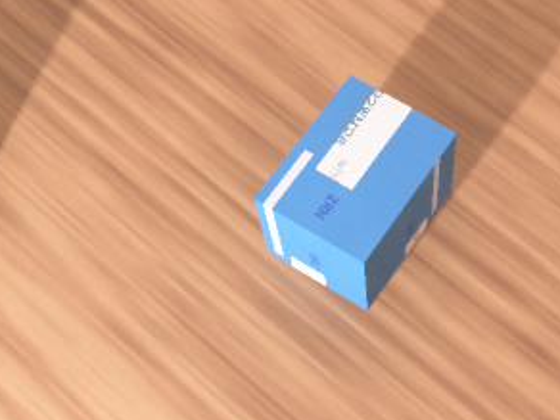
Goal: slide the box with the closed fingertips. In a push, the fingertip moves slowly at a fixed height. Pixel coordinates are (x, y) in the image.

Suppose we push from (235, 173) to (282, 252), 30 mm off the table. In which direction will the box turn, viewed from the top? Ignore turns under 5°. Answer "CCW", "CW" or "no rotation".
CCW
